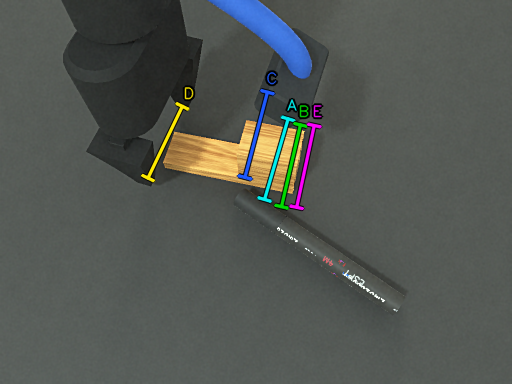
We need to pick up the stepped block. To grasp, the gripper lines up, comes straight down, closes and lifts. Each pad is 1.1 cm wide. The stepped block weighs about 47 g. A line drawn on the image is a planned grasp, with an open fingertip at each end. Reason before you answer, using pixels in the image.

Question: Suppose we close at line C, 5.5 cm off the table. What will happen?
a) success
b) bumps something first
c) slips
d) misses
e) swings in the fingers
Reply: Open fingertips: (244, 177) and (267, 92)
Way in: clear.
Between the pads: nothing. They close 1.0 cm short of it.
Answer: d
